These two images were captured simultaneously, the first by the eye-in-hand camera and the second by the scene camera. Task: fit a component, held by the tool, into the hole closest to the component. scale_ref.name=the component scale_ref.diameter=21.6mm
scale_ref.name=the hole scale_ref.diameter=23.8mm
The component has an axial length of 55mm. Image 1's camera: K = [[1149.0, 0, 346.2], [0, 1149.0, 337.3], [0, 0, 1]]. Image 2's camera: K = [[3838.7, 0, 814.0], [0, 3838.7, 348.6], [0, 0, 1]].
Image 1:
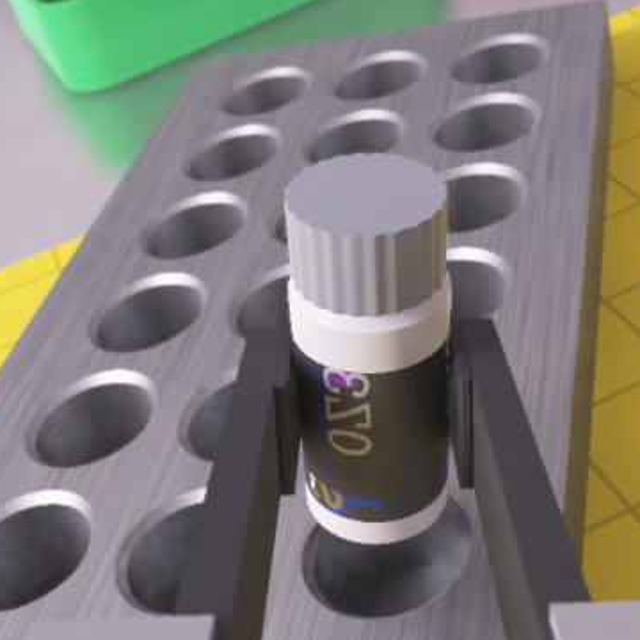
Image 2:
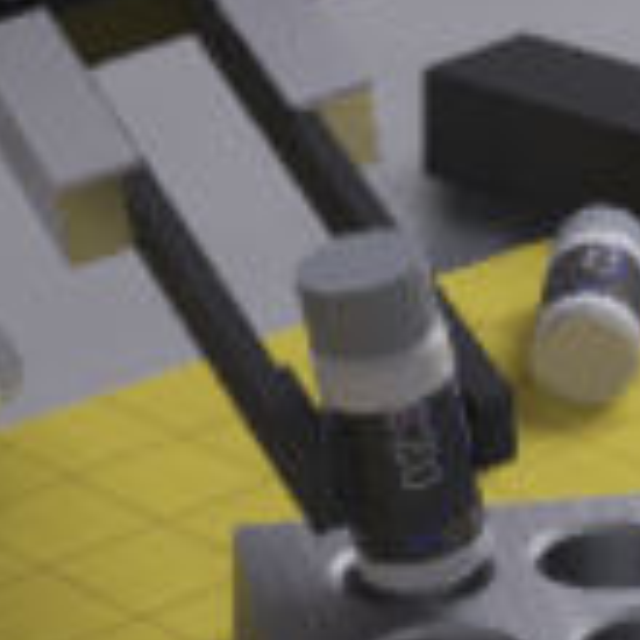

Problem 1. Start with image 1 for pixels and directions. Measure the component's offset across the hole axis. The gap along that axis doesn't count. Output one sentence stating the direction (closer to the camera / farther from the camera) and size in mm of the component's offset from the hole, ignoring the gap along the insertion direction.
The component is 6 mm farther from the camera.
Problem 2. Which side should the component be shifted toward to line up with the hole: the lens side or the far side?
the lens side
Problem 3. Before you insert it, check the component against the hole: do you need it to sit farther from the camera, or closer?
Closer
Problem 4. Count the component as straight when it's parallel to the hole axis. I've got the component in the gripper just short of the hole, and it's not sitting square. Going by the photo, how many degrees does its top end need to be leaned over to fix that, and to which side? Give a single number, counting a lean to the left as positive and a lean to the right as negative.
11°
